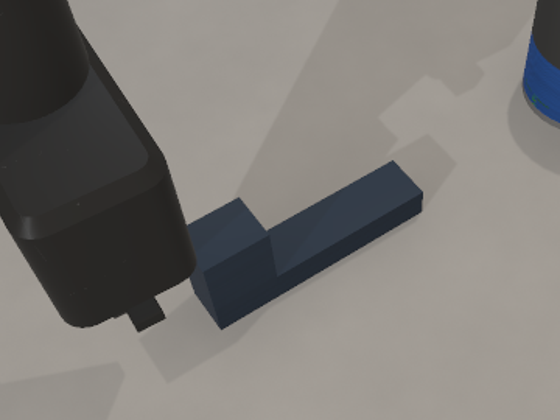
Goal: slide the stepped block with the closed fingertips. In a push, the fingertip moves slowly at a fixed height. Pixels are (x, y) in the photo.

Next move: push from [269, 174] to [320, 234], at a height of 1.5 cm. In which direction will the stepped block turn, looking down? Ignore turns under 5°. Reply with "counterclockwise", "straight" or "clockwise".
clockwise
